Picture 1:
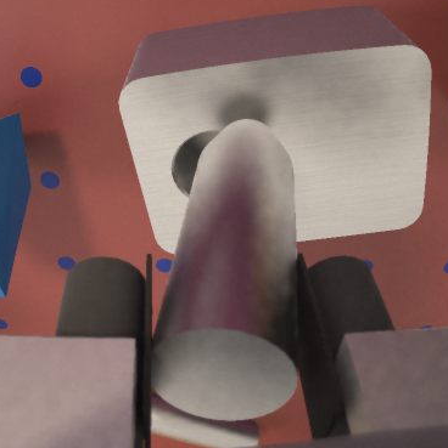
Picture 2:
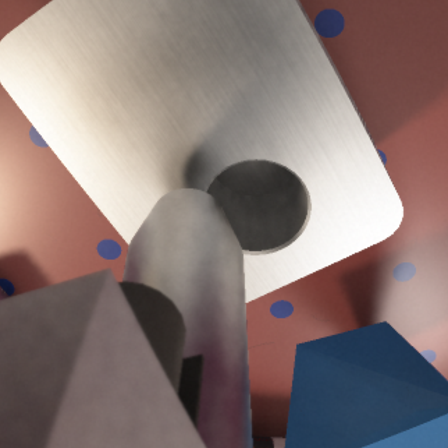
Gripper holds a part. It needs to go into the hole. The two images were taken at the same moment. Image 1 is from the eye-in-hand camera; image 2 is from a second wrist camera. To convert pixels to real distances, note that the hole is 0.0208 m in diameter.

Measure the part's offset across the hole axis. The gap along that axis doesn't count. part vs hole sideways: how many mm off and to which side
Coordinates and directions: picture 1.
7.9 mm, right
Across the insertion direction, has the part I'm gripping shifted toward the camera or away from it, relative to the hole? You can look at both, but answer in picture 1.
It has shifted toward the camera.
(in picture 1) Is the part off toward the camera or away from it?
toward
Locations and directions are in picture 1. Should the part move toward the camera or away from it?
away
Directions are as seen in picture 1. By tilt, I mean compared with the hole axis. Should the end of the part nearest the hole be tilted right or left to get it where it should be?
left
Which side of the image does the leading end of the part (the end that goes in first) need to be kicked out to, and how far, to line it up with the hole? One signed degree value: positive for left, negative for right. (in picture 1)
6°
